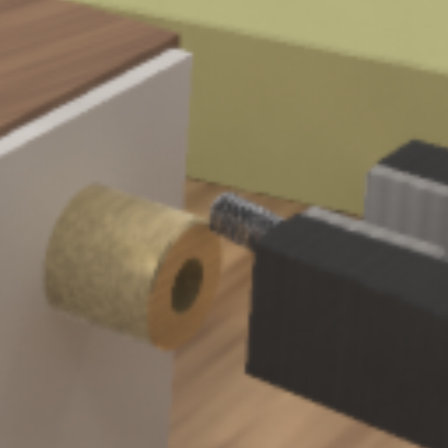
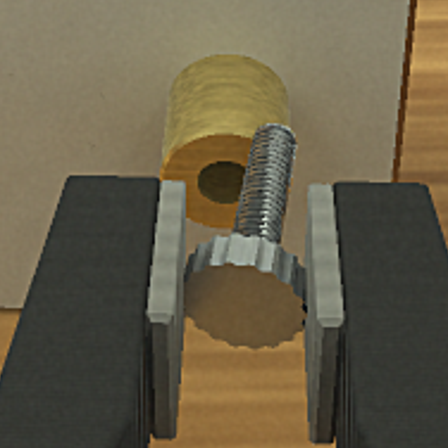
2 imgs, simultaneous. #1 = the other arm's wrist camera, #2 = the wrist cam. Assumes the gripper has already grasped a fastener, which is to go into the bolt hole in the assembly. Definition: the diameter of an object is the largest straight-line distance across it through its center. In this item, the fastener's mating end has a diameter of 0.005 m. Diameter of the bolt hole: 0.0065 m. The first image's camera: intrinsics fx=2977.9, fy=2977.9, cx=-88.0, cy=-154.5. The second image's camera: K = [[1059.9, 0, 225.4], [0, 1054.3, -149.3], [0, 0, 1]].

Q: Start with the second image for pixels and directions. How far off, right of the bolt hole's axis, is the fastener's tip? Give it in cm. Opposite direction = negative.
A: 0.56

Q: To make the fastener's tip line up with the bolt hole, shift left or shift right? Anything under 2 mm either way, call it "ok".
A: Left

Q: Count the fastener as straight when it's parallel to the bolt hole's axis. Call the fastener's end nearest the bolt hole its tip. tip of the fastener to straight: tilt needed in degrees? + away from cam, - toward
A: +3°

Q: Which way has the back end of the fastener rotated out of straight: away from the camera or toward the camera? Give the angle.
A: Away from the camera, 3°

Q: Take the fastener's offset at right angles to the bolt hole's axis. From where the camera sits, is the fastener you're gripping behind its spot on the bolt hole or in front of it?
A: In front

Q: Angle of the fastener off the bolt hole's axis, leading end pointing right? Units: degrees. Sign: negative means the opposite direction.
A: 9
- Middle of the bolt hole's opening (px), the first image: (187, 285)
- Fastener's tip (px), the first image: (221, 211)
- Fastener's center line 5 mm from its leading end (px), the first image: (256, 229)
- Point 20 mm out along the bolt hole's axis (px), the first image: (348, 341)
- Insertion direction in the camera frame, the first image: [-0.79, -0.21, 0.57]
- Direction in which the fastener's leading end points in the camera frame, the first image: [-0.69, -0.30, 0.66]
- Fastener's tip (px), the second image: (275, 138)
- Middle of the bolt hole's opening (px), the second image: (225, 182)
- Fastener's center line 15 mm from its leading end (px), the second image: (253, 248)
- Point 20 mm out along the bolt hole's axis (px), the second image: (220, 331)
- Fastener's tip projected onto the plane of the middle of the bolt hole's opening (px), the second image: (275, 135)
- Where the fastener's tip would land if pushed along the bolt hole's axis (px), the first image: (217, 210)

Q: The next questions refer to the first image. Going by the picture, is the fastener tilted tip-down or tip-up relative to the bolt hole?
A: tip-up

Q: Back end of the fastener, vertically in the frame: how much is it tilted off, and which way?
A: 7°, down

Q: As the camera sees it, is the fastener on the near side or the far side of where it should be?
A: the far side
